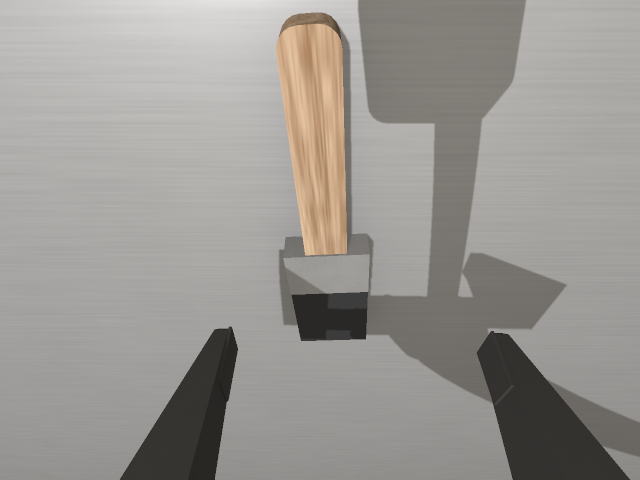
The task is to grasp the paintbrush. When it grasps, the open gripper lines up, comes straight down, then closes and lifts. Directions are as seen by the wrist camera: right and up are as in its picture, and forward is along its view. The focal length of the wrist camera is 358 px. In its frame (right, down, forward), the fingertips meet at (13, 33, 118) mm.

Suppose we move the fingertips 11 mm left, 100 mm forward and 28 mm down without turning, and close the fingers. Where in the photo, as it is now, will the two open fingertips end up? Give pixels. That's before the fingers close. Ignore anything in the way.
(256, 339) and (390, 341)

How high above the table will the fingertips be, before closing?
4 mm

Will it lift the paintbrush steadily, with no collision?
No.

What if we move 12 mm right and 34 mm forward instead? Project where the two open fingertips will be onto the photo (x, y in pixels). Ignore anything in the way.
(281, 316) and (474, 319)

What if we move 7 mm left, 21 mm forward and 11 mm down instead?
(229, 351) and (440, 355)

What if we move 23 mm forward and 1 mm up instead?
(249, 318) and (456, 321)

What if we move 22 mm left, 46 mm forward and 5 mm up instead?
(212, 299) and (390, 302)

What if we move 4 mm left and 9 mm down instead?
(222, 365) and (470, 368)

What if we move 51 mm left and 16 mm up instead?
(80, 289) and (329, 293)

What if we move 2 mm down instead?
(235, 344) and (483, 348)

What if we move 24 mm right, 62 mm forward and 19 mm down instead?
(313, 342) and (475, 345)
